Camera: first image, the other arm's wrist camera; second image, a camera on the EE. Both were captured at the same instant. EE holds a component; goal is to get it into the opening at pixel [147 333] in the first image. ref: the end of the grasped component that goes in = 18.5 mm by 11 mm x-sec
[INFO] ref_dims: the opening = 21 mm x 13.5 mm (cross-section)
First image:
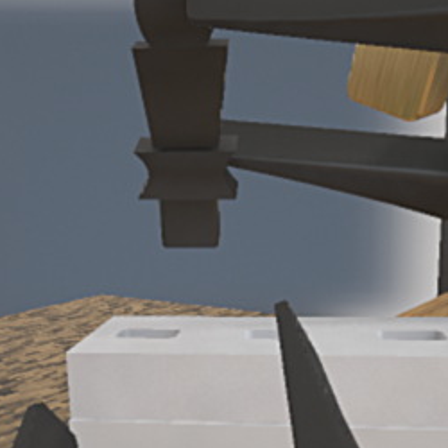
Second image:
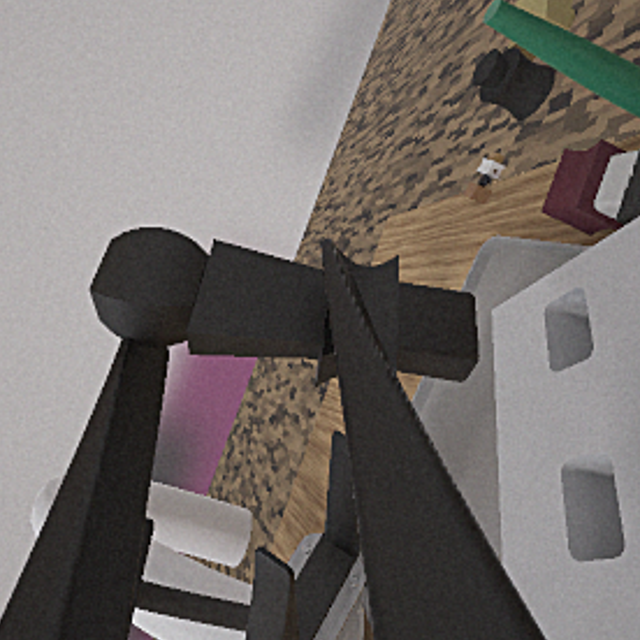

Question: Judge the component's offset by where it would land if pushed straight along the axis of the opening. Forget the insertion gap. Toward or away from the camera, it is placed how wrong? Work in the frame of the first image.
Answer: Too much toward the camera
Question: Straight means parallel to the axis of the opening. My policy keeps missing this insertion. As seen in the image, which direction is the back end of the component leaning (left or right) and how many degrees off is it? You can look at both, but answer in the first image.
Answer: Left, 2 degrees
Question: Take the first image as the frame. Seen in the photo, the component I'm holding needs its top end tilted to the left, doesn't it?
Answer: No
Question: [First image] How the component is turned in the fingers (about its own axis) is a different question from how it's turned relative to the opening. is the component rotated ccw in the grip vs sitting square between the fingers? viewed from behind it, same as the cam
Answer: no
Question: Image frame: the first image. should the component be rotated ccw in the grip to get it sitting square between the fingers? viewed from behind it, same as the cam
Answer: yes
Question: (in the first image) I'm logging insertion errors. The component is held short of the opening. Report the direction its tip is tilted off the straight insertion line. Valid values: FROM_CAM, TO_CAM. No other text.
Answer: FROM_CAM
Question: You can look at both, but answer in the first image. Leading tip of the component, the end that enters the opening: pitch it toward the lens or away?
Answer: Toward the lens
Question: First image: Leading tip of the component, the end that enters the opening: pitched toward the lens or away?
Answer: Away
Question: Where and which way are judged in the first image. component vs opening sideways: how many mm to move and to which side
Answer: 15.8 mm, left
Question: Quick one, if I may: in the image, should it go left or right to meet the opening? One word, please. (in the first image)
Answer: left
